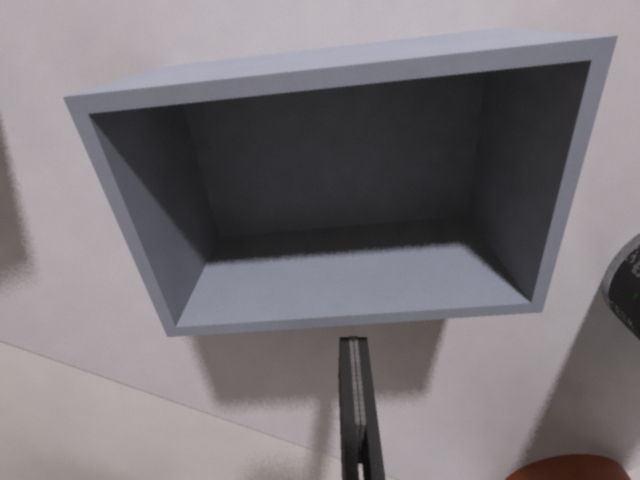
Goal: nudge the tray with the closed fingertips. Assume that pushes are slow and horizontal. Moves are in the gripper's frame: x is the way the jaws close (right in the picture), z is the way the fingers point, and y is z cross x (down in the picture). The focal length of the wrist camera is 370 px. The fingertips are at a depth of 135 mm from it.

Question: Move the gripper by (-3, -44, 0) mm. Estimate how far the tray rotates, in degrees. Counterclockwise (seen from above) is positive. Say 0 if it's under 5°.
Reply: 0
